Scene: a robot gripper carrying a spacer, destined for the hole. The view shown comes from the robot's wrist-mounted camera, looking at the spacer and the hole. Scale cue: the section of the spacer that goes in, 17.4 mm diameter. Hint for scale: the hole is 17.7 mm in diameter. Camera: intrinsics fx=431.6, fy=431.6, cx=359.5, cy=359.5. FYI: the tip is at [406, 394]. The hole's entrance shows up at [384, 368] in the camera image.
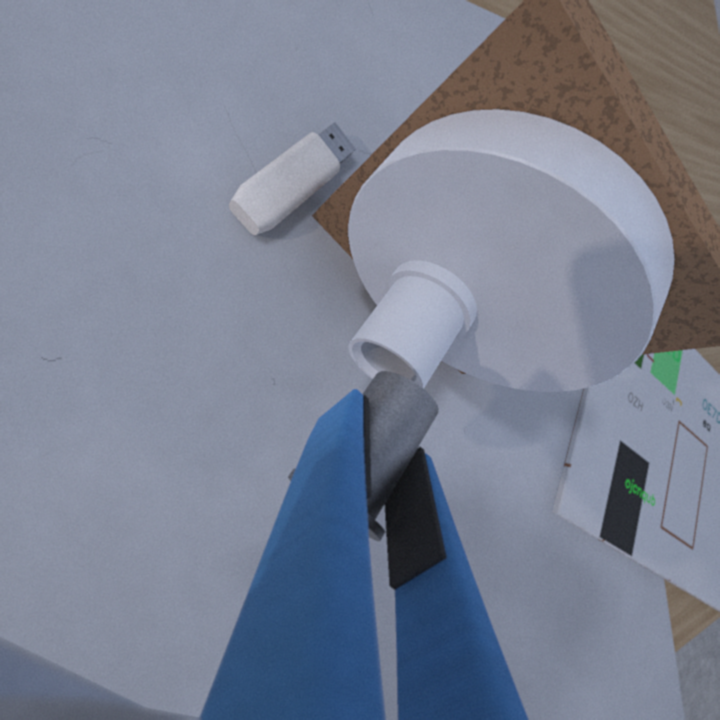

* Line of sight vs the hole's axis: 66°
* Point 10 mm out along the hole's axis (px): [365, 396]
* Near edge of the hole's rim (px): [391, 355]
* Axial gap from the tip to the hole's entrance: 8.1 mm
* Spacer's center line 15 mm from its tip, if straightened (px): [372, 446]

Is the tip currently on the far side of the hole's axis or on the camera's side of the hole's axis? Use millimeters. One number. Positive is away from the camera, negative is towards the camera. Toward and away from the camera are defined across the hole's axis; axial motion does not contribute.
-12.0

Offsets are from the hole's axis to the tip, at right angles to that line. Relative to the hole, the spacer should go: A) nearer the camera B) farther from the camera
B

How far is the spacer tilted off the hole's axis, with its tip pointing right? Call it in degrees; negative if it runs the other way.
0
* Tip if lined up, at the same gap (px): [369, 391]
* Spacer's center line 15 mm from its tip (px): [372, 446]
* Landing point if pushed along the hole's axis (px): [422, 369]
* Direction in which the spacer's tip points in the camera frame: [0.54, -0.75, 0.39]
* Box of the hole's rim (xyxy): [357, 346, 413, 388]
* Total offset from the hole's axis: 14.5 mm
